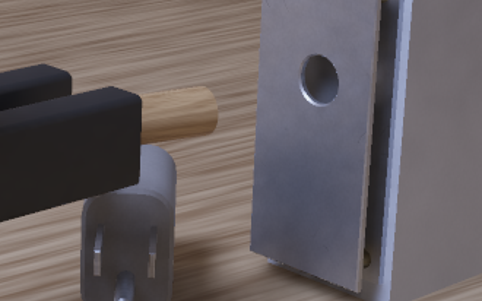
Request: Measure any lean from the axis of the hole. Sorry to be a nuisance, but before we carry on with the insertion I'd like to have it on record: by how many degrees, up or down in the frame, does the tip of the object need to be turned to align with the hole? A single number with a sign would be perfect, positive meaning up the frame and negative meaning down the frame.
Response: +5°

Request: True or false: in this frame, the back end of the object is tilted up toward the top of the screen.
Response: True

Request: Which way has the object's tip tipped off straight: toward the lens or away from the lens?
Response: Toward the lens, by 9°.

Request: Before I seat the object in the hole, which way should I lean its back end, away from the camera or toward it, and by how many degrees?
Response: Toward the camera, by 9 degrees.

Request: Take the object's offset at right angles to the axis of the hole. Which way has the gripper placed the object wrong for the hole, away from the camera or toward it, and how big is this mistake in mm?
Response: Away from the camera, 2.0 mm.
